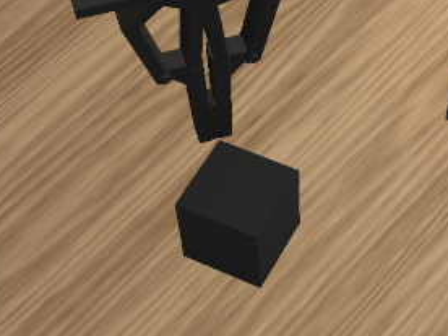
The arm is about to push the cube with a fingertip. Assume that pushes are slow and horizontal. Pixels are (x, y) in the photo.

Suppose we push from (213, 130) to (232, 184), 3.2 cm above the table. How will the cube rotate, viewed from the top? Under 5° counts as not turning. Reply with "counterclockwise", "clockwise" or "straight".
straight

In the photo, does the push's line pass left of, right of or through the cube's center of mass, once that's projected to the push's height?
Through it

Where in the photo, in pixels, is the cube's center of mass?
(240, 214)

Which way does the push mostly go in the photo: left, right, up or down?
down
